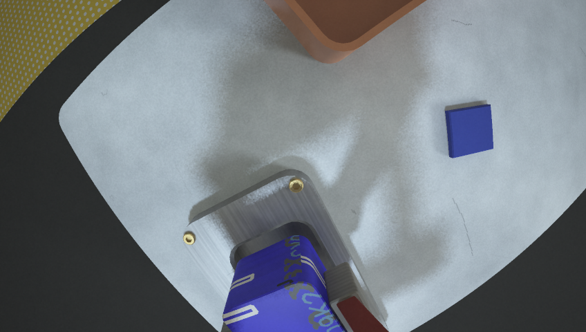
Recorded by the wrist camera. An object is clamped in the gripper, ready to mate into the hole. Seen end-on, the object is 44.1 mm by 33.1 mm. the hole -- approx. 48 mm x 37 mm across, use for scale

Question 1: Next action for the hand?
It's lined up and straight, so push it straight in.
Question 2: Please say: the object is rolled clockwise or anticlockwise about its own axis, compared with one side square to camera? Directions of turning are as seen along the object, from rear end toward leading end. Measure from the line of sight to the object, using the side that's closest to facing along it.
Anticlockwise
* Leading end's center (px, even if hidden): (292, 286)
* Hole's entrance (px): (290, 278)
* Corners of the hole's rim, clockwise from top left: (226, 253), (303, 217), (349, 297), (280, 325)
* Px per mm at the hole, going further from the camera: 1.8
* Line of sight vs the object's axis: 36°
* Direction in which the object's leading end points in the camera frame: [-0.02, -0.22, 0.97]
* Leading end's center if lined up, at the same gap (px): (290, 286)
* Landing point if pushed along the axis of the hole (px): (291, 277)
